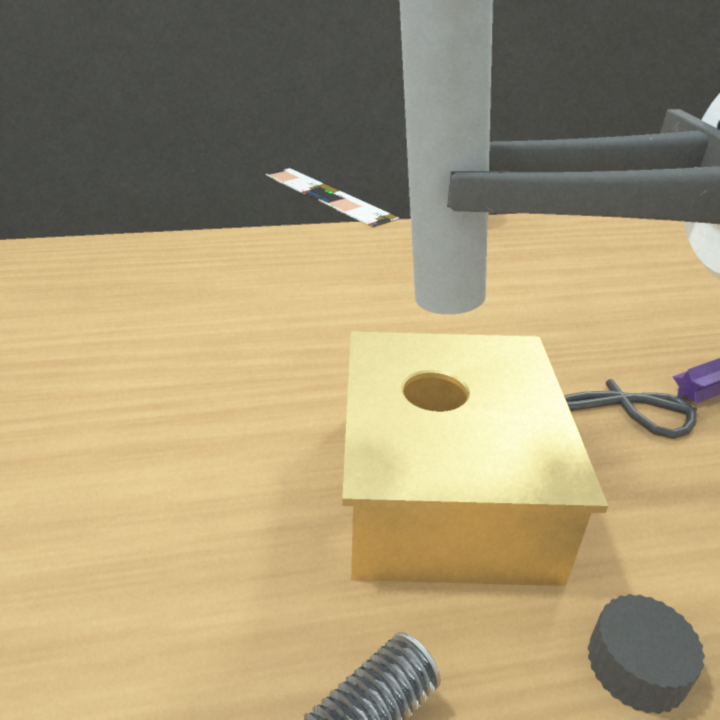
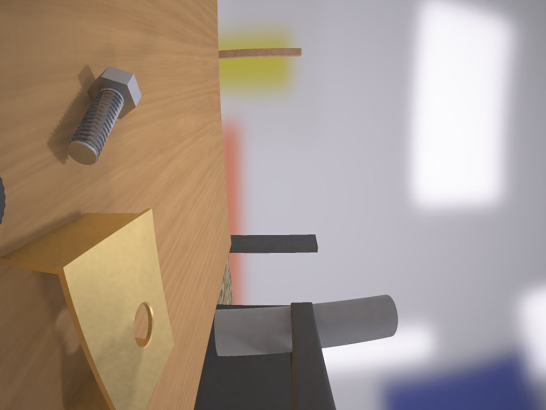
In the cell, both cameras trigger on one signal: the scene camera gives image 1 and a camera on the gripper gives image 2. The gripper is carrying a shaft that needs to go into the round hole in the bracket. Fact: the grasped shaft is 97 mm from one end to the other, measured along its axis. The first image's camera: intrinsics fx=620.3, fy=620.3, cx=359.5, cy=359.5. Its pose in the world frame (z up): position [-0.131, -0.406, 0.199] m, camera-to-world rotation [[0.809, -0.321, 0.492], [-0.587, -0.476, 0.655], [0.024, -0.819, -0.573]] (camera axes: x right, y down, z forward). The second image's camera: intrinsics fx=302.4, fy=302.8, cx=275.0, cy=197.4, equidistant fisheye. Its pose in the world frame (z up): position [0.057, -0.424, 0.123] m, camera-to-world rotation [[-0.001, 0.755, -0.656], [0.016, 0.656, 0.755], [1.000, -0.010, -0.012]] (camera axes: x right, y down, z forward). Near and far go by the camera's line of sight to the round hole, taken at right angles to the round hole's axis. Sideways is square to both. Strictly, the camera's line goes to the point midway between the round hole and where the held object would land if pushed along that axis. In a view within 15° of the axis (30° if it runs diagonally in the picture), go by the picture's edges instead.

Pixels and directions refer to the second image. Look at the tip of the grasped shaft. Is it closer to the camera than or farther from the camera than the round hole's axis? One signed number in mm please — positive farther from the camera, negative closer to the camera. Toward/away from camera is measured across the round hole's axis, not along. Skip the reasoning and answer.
-1.1

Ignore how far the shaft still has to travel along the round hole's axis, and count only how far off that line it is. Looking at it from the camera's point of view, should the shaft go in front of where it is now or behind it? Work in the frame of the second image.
behind

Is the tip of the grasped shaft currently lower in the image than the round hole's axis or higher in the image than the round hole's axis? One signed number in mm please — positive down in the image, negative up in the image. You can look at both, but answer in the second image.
0.7

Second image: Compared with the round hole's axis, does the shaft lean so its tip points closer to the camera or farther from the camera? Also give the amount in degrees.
closer, 5°

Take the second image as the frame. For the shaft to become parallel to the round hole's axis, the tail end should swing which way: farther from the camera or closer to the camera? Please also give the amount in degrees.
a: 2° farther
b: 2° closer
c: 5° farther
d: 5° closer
d

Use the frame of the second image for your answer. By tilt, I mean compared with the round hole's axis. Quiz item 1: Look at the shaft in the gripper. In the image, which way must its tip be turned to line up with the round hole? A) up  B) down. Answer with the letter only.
A

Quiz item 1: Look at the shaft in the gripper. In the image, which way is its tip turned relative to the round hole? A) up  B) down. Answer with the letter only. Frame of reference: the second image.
B
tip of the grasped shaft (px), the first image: [450, 296]
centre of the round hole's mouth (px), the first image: [435, 389]
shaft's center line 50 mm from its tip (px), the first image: [448, 159]
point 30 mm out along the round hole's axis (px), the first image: [442, 326]
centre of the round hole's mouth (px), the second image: [144, 325]
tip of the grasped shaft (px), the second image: [217, 332]
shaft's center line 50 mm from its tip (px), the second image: [310, 326]
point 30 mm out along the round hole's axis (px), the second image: [194, 330]
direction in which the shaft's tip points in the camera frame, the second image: [-0.99, 0.04, -0.10]
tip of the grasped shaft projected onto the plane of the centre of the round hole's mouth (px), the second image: [143, 326]
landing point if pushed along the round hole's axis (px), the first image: [438, 390]
